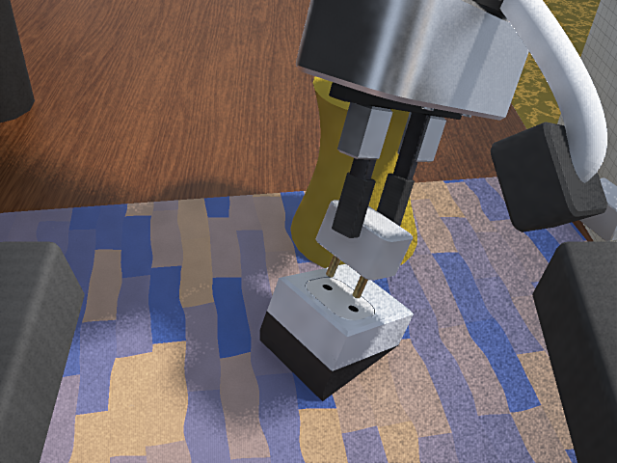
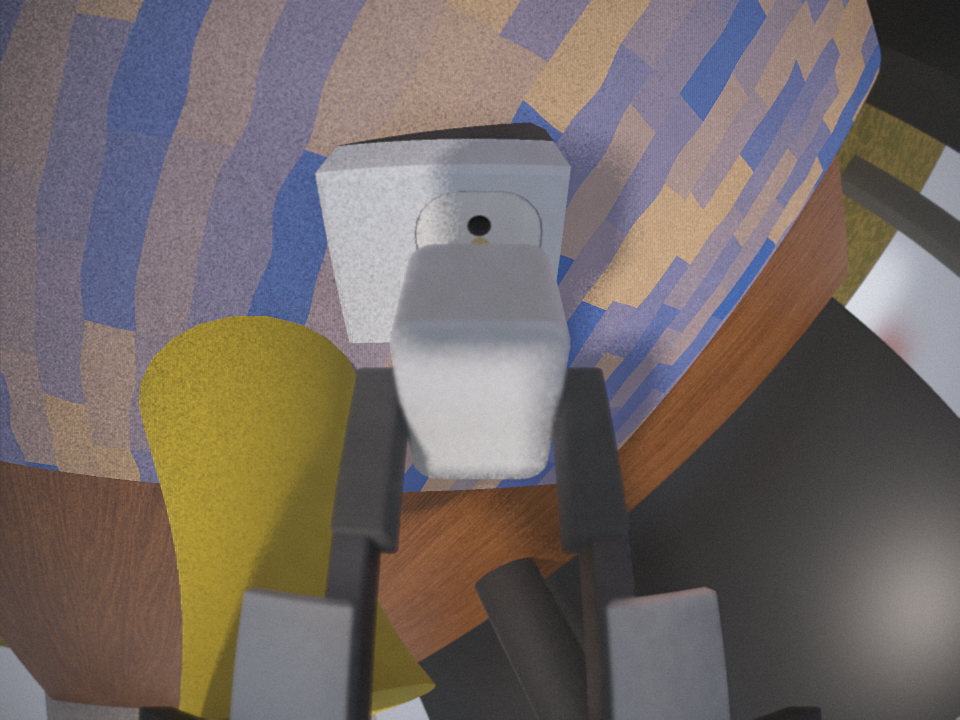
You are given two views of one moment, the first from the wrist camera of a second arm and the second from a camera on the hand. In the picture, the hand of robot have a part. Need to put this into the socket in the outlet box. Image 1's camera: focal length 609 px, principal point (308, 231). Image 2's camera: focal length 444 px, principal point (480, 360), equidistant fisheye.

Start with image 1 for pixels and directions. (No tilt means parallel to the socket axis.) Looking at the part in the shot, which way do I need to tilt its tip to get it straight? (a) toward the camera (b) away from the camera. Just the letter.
b
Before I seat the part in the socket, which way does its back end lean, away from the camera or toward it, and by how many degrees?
Away from the camera, by 2 degrees.
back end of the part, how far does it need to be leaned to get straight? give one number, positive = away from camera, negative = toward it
-2°
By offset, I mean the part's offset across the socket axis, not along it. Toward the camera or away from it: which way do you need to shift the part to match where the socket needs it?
Toward
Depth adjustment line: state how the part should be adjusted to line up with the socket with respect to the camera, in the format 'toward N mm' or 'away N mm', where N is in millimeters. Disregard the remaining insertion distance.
toward 0.7 mm
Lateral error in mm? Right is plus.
-1.2 mm
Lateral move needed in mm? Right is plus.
1.2 mm
